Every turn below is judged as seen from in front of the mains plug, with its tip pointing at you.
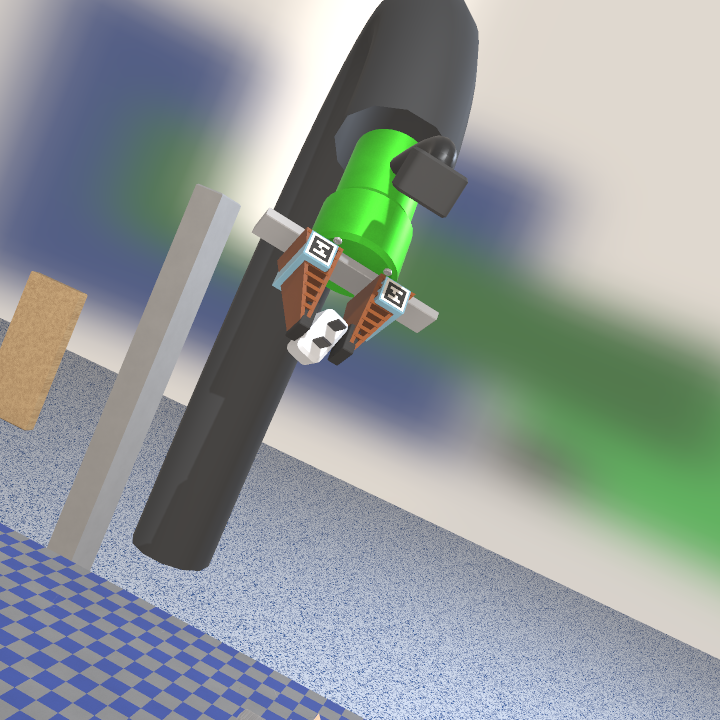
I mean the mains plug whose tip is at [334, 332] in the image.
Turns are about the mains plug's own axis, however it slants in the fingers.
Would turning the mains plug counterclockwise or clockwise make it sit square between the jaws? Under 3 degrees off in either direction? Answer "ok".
counterclockwise

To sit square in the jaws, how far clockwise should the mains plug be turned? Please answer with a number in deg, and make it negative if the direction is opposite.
-14
